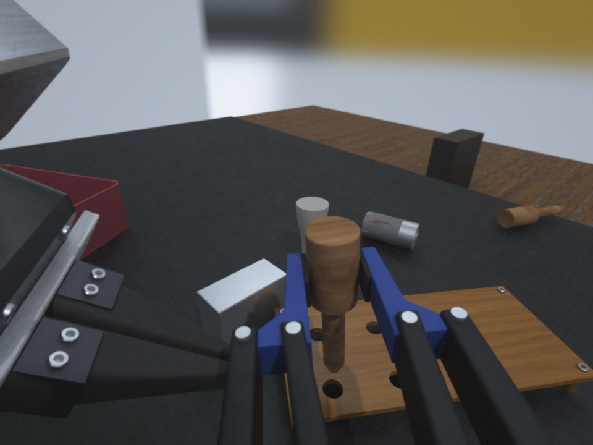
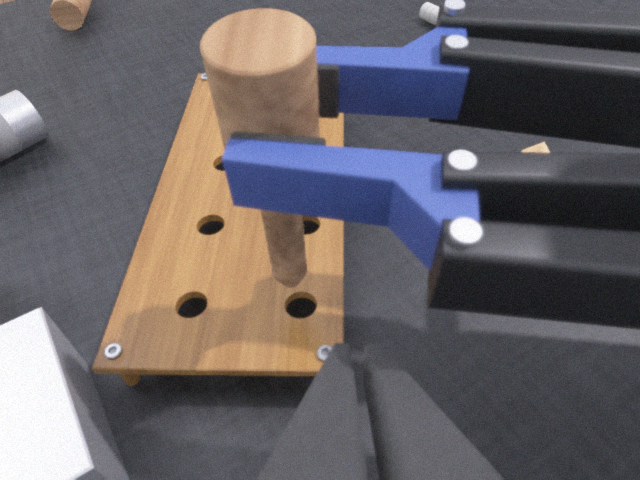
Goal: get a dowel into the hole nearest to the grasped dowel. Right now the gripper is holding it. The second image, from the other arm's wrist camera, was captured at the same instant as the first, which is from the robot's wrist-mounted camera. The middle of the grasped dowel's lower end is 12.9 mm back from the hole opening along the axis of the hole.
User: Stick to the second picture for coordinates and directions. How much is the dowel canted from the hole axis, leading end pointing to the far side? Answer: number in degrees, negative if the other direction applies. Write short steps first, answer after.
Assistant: If it were straight, the dowel would be seen about 37° from end-on
It's seen about 32° from end-on
Its upper end leans 37 - 32 = 5° to the near side, so its leading end points to the far side
Answer: 5
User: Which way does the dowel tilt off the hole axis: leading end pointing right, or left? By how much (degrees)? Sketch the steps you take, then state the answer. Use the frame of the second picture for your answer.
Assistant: Leading end at (291, 280)
50 mm back along its center line: (275, 167)
If it were straight, that would be at (274, 154)
The difference has a component of 0.2 px left
At about 4.26 px/mm, that's 0.2 / 4.26 = 0.0 mm
Its upper end leans asin(0.0 / 50) = 0° that way
Answer: 0°
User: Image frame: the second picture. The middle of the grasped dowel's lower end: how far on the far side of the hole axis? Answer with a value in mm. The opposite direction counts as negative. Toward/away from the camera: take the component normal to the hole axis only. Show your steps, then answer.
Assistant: The second picture: leading end at (291, 280), hole at (300, 304)
The first picture: leading end at (334, 368), hole at (332, 388)
Let g be the gap along the axis, d the offset away from the second picture's camera, and s the offset to the right in the second picture
s ≈ -2.1 mm
In the second picture it looks 7.7 mm out along the axis: 0.57 g + 0.82 d + 0.01 s = 7.7
In the first picture it looks -0.6 mm across the axis (right is positive): 0.87 d + 0.5 s = -0.6
Solving: g = 12.8 mm, d = 0.5 mm
Answer: 0.5
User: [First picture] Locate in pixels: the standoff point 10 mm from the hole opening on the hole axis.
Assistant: (334, 376)
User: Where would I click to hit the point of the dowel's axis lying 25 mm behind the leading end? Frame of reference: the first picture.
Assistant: (333, 334)
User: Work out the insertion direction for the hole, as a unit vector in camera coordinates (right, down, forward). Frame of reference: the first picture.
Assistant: [-0.02, 0.87, 0.48]
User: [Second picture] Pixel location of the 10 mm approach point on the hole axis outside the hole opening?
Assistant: (298, 286)
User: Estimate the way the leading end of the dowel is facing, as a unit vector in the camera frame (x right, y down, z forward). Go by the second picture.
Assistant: [0.03, 0.59, 0.80]
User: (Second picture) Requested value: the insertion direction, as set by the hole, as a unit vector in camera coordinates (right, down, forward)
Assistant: [0.04, 0.66, 0.75]
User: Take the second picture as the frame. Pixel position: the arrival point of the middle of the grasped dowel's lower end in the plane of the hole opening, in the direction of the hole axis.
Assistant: (294, 304)
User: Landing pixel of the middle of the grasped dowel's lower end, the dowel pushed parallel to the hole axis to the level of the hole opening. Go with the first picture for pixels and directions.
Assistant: (332, 384)
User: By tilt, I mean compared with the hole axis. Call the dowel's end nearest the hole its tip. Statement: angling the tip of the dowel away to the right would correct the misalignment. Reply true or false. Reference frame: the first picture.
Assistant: false
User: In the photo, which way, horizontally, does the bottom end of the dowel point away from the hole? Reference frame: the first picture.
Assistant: Right
